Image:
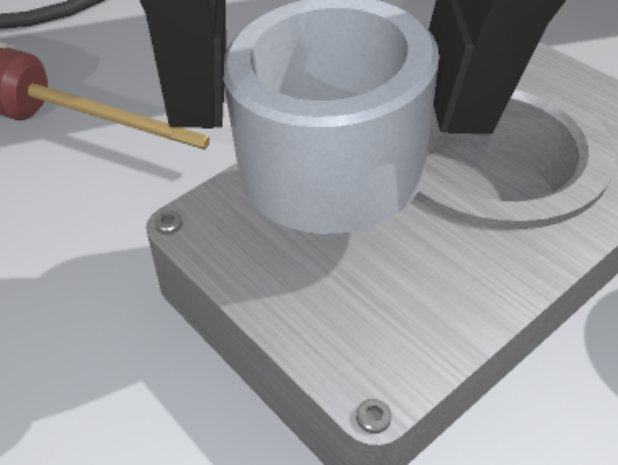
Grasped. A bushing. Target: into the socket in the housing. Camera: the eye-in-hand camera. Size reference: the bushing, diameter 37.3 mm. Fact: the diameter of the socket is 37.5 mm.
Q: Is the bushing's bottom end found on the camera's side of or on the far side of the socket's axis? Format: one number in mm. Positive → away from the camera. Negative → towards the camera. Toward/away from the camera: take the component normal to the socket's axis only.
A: -30.8
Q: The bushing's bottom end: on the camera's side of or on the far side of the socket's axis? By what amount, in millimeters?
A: 30.8 mm to the camera's side
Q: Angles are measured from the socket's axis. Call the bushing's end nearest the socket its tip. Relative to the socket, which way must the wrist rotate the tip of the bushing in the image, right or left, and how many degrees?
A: Left, 4 degrees
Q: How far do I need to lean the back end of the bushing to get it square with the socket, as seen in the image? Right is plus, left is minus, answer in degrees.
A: 4°
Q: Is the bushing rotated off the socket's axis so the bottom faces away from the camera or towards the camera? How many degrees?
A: 1° away
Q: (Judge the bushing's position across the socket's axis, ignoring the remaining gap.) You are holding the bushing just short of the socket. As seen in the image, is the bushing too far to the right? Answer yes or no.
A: No
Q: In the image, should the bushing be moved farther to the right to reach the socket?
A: Yes
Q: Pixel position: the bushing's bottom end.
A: x=330, y=165
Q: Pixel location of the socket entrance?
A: x=495, y=139
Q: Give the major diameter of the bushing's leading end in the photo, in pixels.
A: 185
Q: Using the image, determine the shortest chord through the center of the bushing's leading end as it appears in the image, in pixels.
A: 126
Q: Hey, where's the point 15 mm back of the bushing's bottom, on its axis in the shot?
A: x=329, y=104
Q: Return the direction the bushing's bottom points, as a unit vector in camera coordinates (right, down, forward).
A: [0.12, 0.61, 0.78]
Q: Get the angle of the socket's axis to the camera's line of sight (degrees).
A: 52
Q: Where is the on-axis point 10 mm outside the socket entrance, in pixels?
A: x=506, y=103
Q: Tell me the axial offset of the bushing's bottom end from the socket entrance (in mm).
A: 12.4
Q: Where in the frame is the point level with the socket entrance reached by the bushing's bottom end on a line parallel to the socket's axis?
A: x=327, y=207
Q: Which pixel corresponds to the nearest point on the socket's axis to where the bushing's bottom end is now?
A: x=509, y=94
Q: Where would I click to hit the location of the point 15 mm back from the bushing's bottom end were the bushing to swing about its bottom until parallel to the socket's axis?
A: x=334, y=104
